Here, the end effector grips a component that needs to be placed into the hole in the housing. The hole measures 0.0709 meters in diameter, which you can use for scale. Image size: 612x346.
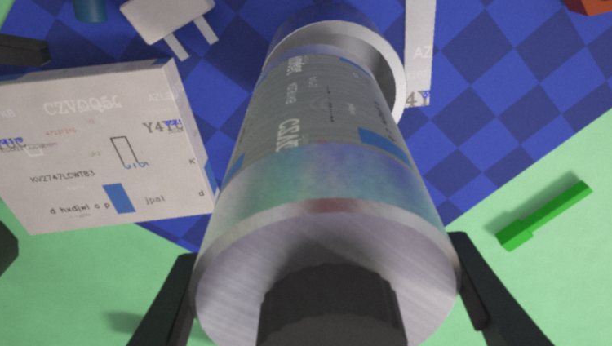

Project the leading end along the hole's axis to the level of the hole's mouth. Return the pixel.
[316, 95]
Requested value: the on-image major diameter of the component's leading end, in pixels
119
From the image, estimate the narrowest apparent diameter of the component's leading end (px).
109
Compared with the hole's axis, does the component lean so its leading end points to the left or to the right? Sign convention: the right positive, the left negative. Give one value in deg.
0
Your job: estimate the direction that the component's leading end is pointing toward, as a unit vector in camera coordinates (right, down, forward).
[-0.08, -0.53, 0.84]
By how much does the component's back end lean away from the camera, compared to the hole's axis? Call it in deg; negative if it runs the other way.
0
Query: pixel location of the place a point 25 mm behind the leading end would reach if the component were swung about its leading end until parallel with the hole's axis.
[319, 129]
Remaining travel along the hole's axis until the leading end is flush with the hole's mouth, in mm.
15 mm
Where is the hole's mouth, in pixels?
[334, 98]
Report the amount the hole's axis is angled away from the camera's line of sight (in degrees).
23
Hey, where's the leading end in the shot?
[317, 106]
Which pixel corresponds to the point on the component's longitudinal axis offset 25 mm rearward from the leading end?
[319, 129]
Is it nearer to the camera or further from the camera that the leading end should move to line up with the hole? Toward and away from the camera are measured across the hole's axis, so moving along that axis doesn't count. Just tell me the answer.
Further
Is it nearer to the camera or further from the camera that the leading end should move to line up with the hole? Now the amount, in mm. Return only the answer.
3 mm further
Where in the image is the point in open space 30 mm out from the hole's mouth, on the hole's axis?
[338, 122]
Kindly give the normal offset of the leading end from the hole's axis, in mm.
10
